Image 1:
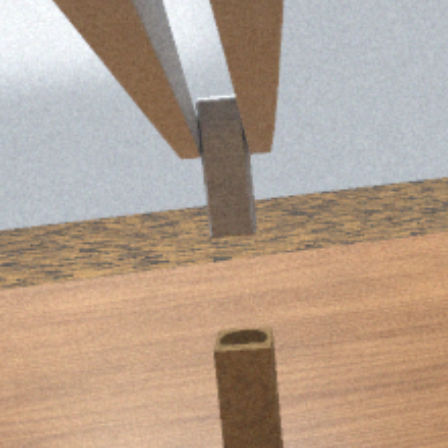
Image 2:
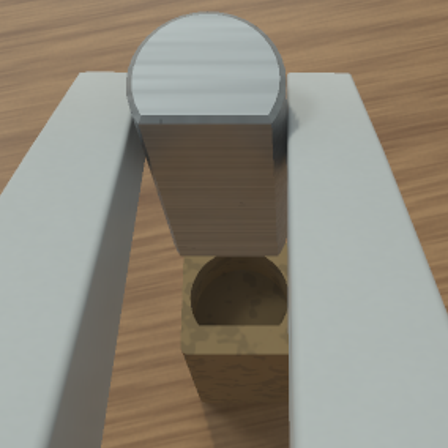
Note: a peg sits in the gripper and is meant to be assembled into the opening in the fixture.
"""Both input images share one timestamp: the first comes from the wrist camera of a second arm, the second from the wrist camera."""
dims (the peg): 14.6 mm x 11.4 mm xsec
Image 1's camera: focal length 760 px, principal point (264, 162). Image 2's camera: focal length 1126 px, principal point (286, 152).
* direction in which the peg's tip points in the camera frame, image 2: [0.01, 0.38, 0.93]
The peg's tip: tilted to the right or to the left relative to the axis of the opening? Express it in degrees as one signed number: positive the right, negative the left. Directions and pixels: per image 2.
1
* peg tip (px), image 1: (233, 233)
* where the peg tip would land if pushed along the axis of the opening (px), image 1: (243, 338)
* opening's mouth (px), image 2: (239, 297)
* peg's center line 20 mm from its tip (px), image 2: (220, 166)
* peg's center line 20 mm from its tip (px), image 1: (227, 168)
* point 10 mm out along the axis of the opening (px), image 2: (237, 279)
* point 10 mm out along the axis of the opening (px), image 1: (240, 307)
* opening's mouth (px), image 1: (243, 338)
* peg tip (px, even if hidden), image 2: (230, 225)
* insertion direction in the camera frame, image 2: [0.00, 0.38, 0.92]
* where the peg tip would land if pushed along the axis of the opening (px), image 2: (239, 296)
